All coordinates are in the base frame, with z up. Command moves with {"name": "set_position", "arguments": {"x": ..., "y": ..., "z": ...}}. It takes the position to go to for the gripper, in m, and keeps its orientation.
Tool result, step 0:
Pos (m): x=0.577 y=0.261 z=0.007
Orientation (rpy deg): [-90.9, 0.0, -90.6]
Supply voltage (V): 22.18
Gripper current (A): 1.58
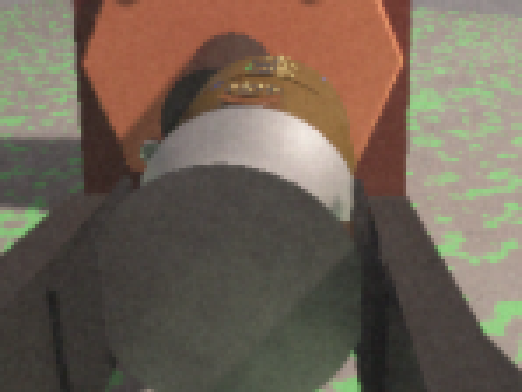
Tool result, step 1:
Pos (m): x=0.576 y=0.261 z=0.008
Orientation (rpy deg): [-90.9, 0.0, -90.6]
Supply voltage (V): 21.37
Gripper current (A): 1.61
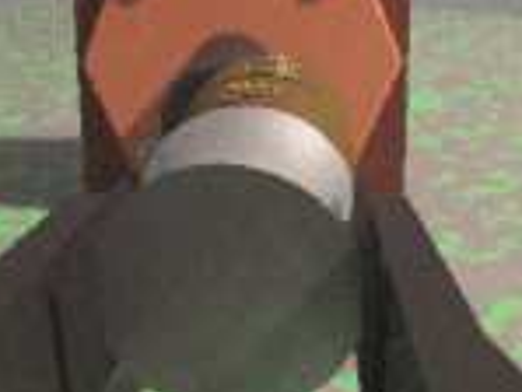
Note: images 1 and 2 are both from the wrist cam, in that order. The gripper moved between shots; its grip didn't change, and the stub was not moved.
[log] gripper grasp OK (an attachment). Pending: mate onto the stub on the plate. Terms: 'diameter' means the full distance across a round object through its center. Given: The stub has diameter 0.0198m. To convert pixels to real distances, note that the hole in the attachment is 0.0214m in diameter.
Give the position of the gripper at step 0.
x=0.577 y=0.261 z=0.007
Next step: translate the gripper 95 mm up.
{"name": "set_position", "arguments": {"x": 0.576, "y": 0.261, "z": 0.103}}
